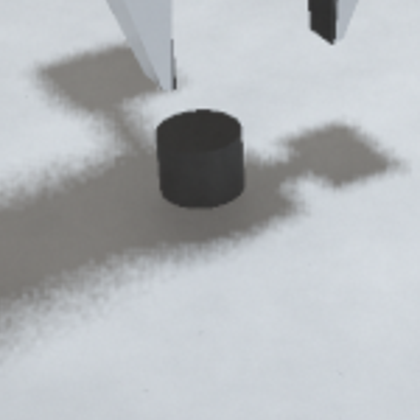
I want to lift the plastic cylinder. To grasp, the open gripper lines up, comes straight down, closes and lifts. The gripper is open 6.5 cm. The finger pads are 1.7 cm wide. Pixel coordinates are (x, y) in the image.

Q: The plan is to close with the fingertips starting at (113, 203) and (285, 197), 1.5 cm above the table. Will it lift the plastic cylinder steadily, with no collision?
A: No
